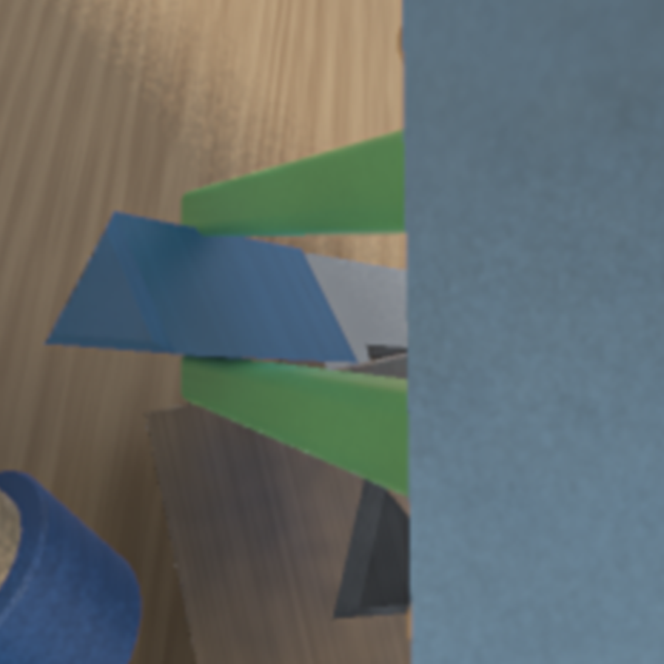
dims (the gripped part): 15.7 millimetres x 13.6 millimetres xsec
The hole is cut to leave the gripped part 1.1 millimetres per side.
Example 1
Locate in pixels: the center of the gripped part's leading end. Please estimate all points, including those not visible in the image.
(303, 321)

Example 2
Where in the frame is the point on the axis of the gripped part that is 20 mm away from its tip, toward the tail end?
(223, 313)

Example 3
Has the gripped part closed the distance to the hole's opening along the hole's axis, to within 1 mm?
yes

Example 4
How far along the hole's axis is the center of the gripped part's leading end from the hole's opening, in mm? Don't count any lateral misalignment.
1 mm

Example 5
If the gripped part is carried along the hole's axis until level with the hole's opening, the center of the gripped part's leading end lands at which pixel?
(306, 321)

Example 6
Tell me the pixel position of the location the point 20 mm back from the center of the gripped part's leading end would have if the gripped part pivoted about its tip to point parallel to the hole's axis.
(212, 325)

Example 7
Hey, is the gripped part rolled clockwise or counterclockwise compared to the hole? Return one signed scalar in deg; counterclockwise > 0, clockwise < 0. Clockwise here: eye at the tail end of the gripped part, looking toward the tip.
-15.7

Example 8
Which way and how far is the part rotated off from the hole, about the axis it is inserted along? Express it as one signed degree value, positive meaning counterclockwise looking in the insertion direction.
-15.7°

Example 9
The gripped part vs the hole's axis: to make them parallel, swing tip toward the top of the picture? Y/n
yes

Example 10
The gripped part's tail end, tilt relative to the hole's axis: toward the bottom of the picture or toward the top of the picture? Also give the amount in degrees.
up, 2.9 degrees

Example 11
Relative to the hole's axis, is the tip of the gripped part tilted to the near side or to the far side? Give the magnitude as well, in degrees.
far side, 4.7 degrees

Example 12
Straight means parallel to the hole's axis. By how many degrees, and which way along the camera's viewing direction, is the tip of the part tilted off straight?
4.7° away from the camera

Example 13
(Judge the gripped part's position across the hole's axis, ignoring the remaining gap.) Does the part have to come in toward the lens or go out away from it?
in

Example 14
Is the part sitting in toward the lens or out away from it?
out
